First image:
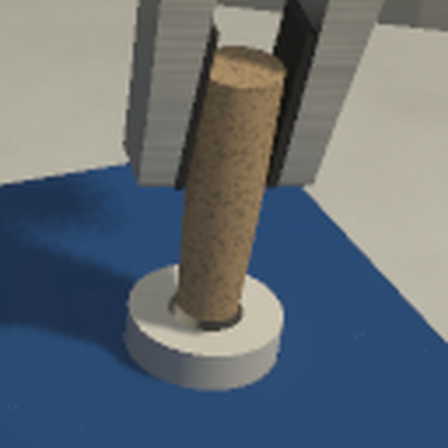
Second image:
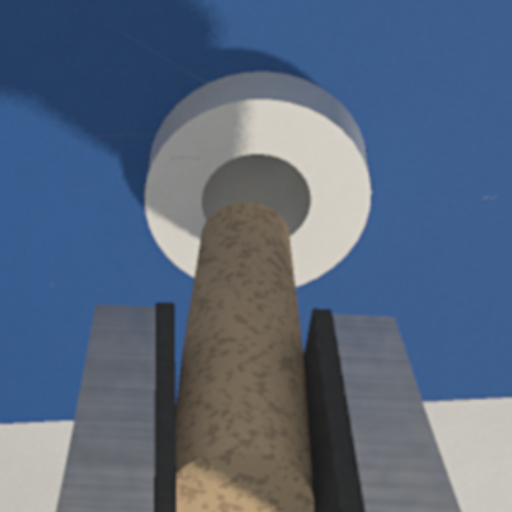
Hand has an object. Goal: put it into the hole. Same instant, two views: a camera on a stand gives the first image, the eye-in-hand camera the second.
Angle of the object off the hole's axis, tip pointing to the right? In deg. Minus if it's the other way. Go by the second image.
0
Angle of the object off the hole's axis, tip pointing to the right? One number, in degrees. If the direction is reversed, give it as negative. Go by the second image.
0
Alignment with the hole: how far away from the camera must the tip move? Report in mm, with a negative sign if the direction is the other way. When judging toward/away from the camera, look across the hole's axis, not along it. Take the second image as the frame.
-3
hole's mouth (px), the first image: (205, 308)
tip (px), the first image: (207, 302)
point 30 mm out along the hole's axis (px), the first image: (229, 139)
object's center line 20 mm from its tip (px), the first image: (223, 190)
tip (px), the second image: (244, 240)
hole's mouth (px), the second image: (255, 201)
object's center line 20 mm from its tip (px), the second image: (242, 354)
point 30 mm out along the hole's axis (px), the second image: (254, 376)
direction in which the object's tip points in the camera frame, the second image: [0.13, -0.62, 0.77]
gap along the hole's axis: 3 mm
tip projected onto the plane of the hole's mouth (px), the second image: (245, 224)
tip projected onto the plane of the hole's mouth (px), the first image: (205, 319)
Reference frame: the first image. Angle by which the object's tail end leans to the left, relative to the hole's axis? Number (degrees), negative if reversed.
0
